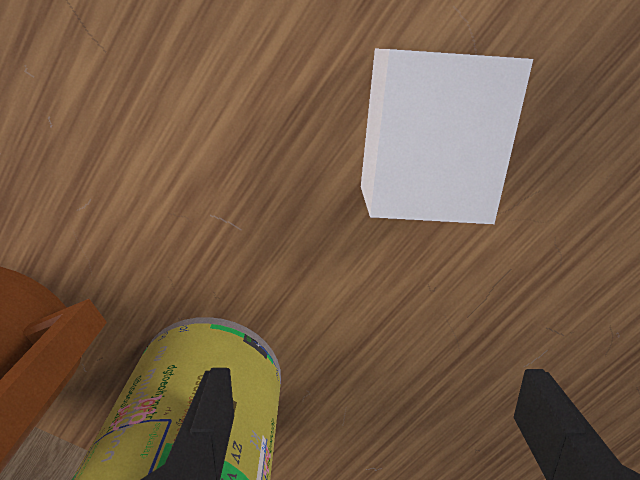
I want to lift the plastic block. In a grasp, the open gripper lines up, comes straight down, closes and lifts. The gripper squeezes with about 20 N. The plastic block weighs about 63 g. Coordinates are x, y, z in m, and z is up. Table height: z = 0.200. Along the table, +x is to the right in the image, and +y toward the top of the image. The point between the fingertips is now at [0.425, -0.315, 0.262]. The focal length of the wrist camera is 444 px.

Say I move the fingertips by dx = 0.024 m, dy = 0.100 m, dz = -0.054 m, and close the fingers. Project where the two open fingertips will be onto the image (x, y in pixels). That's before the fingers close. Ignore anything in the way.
[309, 42] and [575, 44]

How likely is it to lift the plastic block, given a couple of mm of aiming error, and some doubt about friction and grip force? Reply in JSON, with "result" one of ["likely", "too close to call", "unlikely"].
{"result": "likely"}
